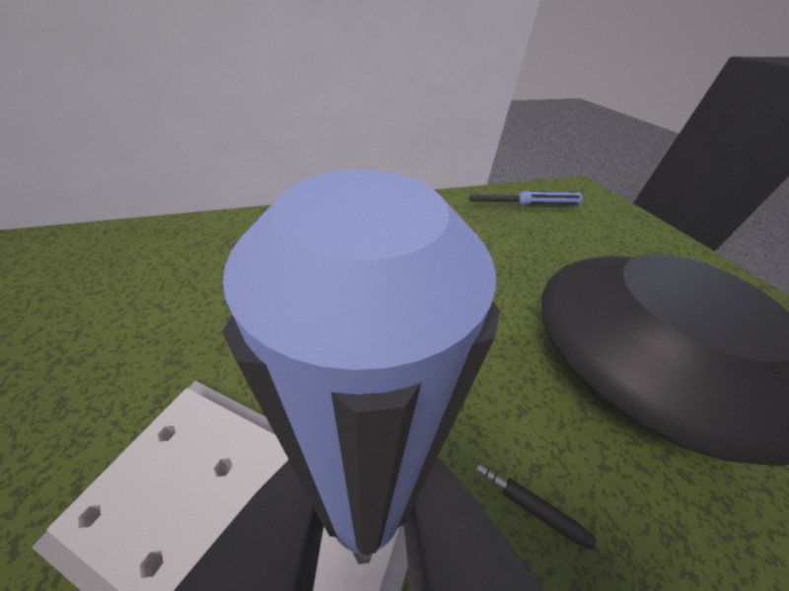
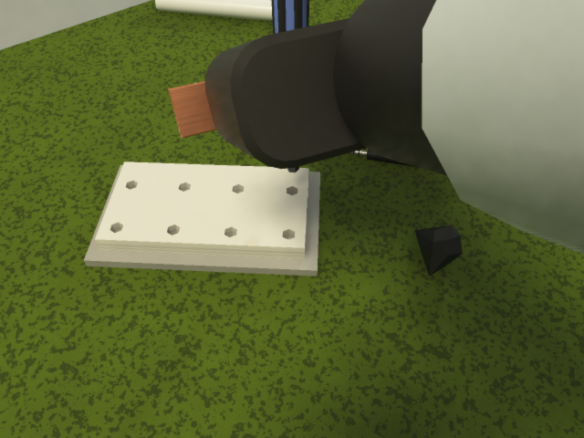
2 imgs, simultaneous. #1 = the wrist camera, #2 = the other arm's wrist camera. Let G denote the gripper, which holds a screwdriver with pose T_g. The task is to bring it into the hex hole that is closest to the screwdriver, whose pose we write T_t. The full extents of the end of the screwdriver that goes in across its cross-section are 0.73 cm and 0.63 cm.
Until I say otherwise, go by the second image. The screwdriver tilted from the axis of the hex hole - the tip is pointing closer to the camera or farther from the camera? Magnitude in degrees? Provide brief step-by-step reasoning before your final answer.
Tip at x=292, y=169
50 mm back along its center line: x=291, y=98
If it were straight, that would be at x=292, y=98
The difference has a component of 0.6 px closer to the camera
At about 1.24 px/mm, that's 0.6 / 1.24 = 0.5 mm
Its top leans asin(0.5 / 50) = 1° that way, so its tip points farther from the camera
Final answer: 1° farther

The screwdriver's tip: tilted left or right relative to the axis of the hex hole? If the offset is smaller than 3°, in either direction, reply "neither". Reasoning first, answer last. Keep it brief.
Tip at x=292, y=169
50 mm back along its center line: x=291, y=98
If it were straight, that would be at x=292, y=98
The difference has a component of 0.2 px left
At about 2.0 px/mm, that's 0.2 / 2.0 = 0.1 mm
Its top leans asin(0.1 / 50) = 0° that way
Final answer: neither

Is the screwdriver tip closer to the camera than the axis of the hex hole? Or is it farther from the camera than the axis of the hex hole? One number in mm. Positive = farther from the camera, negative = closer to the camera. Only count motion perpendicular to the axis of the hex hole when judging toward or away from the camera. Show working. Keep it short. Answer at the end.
Tip at x=292, y=169, hex hole at x=292, y=190
Gap along the axis ≈ 18.4 mm
Pushed straight in, it lands at x=293, y=190
Its miss has a component of 0.0 px farther from the camera
Scale that way ≈ 1.22 px/mm
Offset = 0.0 / 1.22 = 0.0 mm
Final answer: 0.0

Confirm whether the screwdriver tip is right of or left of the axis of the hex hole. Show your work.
Tip at x=292, y=169, hex hole at x=292, y=190
Gap along the axis ≈ 18.4 mm
Pushed straight in, it lands at x=293, y=190
Its miss has a component of 1.0 px right
Scale that way ≈ 1.65 px/mm
Offset = 1.0 / 1.65 = 0.6 mm
Final answer: right
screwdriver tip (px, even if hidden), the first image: x=365, y=544
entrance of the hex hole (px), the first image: x=363, y=551
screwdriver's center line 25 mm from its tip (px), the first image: x=365, y=531
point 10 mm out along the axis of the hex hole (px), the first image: x=363, y=547
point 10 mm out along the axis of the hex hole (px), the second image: x=291, y=179
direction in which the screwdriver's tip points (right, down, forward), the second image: [0.01, 0.63, 0.78]
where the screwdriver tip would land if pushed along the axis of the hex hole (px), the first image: x=365, y=551
